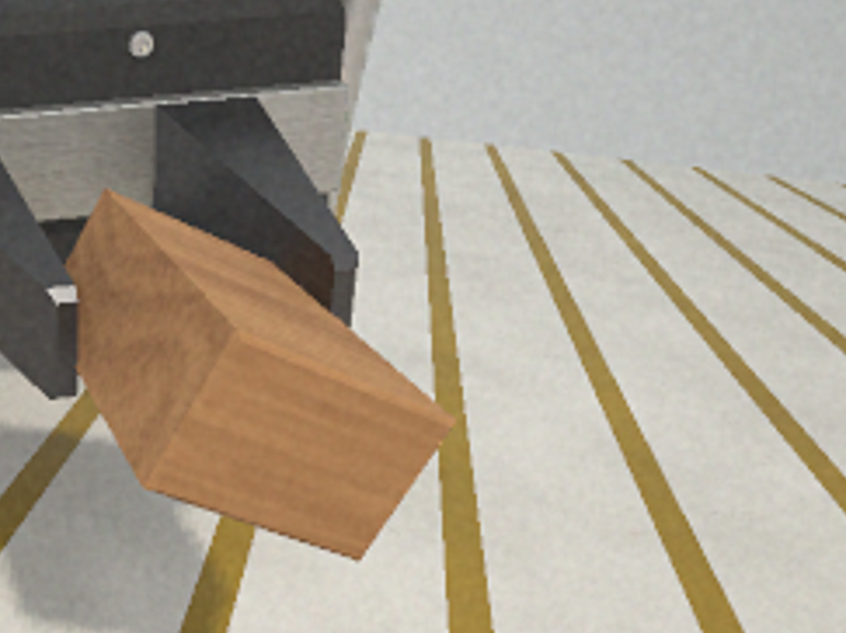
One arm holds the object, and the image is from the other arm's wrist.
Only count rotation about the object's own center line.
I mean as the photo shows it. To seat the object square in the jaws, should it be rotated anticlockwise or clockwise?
anticlockwise
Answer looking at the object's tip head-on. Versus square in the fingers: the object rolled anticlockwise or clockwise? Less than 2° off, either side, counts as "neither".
clockwise
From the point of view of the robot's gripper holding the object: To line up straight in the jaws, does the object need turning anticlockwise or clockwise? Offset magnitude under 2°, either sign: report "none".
clockwise
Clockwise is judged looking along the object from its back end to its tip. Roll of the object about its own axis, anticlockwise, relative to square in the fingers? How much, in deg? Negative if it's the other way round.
+29
